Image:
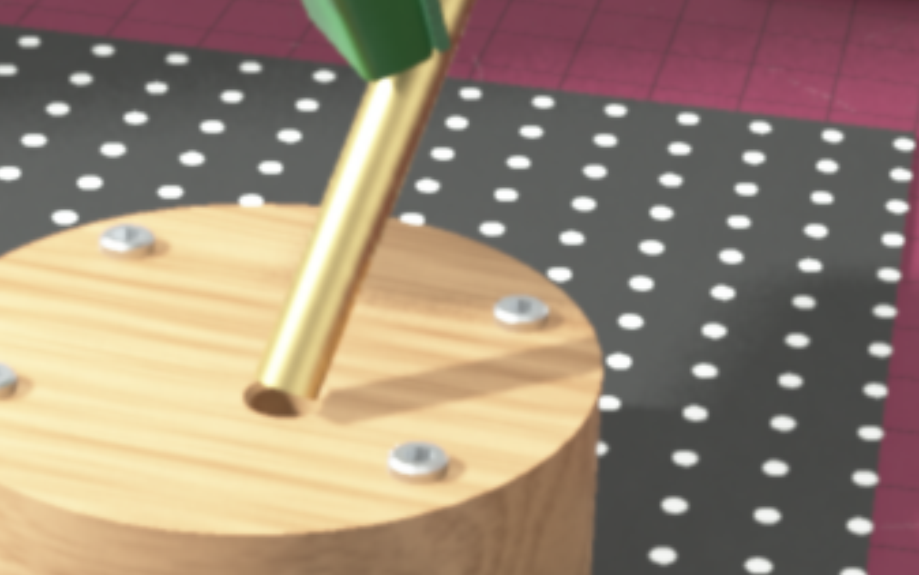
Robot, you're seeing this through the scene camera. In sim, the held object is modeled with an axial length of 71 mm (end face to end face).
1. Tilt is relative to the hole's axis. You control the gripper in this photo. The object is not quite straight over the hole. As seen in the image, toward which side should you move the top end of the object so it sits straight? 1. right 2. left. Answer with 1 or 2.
2

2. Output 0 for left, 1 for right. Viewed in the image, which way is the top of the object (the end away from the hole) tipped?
1

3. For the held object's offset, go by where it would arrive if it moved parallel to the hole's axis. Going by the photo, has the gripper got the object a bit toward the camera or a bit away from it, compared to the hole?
A bit toward the camera, 3.8 mm.

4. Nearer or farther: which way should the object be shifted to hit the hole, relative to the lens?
Farther

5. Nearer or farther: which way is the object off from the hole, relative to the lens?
Nearer

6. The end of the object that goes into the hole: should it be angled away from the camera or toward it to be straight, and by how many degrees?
Away from the camera, 25°

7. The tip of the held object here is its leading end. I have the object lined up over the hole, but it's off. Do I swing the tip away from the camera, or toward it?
Away from the camera.

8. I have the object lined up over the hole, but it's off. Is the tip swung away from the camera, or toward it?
Toward the camera.
